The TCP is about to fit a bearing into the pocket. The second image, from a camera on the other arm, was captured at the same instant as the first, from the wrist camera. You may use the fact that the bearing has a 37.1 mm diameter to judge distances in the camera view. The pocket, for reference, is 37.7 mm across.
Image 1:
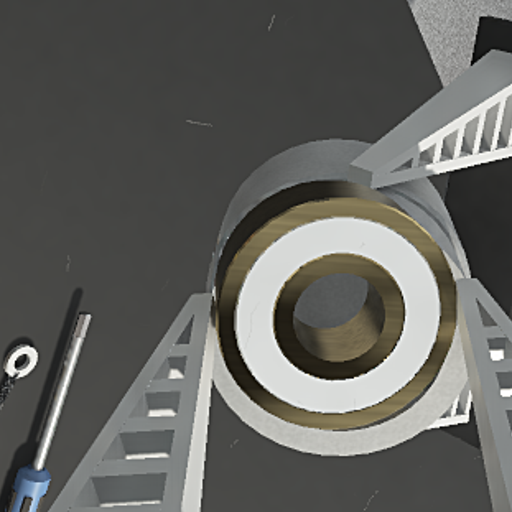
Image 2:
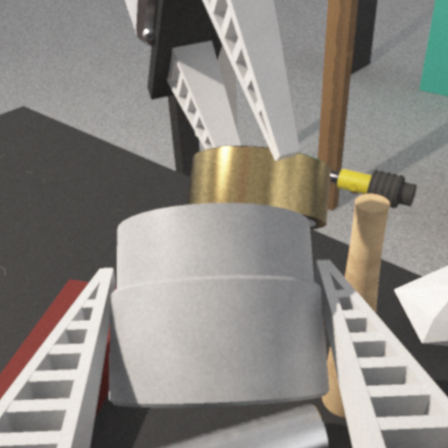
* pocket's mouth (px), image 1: [341, 340]
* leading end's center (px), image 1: [326, 288]
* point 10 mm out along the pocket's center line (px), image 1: [342, 369]
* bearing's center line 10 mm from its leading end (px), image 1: [335, 308]
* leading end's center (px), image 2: [255, 219]
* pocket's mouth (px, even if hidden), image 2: [213, 230]
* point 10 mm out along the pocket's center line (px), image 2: [212, 192]
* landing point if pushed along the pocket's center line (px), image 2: [256, 232]
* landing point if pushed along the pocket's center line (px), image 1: [326, 280]
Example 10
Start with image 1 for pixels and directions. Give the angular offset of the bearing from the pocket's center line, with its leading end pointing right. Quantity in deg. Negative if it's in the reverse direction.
-8
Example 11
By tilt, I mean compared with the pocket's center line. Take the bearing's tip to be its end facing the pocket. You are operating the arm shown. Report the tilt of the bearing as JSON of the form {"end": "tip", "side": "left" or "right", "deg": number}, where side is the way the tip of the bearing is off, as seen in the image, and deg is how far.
{"end": "tip", "side": "left", "deg": 8}
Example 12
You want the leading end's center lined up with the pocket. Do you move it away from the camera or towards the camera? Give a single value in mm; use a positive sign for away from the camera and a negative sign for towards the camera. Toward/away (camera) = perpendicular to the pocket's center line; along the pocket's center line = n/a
+12
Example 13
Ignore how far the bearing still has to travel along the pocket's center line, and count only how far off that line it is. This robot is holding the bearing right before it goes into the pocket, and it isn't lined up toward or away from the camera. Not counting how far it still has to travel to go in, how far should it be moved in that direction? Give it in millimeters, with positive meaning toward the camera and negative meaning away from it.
-12 mm
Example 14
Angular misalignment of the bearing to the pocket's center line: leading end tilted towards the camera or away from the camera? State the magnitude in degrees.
away, 7°
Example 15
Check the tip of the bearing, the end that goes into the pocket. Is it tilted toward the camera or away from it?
Away from it
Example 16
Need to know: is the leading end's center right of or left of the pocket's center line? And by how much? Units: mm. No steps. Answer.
left, 2 mm
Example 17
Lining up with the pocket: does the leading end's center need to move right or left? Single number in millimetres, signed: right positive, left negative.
+2
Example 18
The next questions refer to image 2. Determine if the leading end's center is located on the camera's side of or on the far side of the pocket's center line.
far side
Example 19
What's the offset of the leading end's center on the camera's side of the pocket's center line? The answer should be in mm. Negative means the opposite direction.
-5
